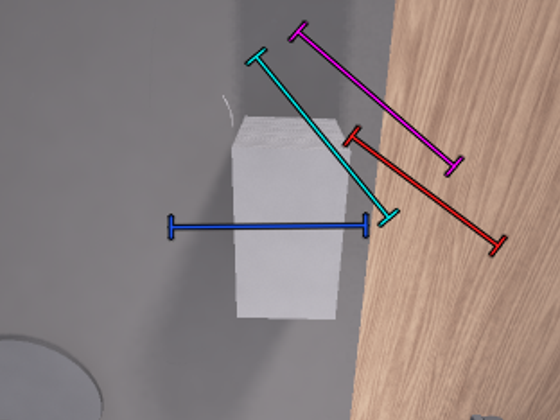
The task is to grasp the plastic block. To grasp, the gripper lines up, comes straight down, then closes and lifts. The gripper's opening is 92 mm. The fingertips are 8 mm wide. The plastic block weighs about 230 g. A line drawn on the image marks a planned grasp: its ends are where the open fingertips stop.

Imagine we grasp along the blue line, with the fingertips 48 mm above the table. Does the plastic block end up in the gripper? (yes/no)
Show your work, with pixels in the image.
Open fingertips: [171, 227] and [365, 225]
Way in: clear.
The fingers overlap it by 22 mm from their tips.
Width at the pads: 46 mm
Once gripped, the pads press on it head-on.
Weight: about 230 g
Center of mass: [288, 213], 2 mm horizontally from the middle of where it's gripped
The pads can hold that.
Answer: yes
